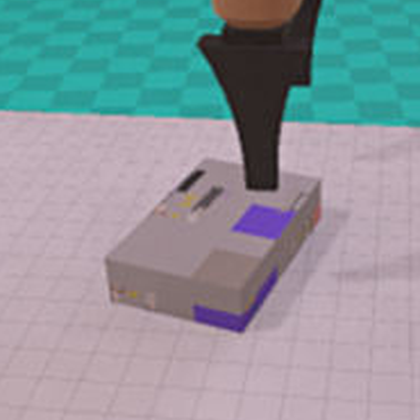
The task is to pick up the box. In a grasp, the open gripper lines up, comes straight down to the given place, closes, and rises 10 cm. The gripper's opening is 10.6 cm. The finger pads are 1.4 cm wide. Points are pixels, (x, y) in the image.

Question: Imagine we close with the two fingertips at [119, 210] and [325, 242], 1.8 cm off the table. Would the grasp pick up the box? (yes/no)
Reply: yes
